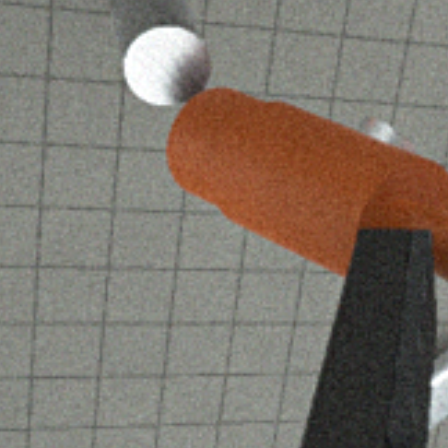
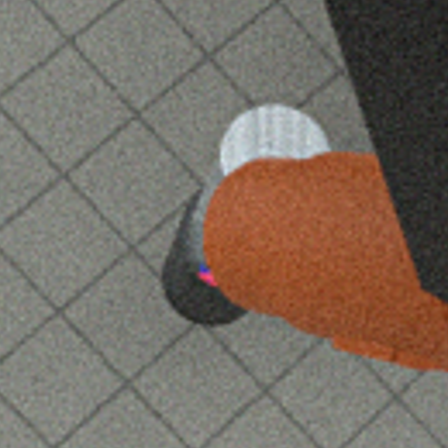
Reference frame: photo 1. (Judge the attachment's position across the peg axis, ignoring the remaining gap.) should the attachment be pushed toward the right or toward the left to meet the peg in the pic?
toward the left
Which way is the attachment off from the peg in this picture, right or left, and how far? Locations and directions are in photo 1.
Right, 3 mm
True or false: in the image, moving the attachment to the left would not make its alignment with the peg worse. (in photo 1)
True
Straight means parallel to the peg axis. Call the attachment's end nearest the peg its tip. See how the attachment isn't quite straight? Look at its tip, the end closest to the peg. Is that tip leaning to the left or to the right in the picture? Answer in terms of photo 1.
Left
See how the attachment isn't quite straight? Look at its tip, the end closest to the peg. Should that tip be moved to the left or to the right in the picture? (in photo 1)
Right
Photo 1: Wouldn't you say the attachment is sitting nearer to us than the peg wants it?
No
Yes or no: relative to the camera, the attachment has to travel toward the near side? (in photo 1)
Yes
